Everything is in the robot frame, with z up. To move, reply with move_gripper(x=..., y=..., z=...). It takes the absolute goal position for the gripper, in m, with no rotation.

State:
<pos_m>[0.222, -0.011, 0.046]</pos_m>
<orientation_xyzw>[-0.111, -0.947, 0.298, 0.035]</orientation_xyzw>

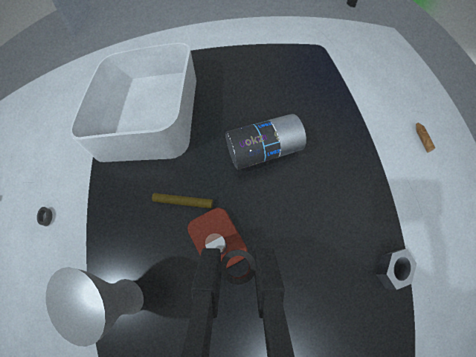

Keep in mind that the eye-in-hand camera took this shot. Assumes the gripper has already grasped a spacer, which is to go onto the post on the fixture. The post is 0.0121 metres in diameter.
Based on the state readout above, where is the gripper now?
[0.222, -0.011, 0.046]
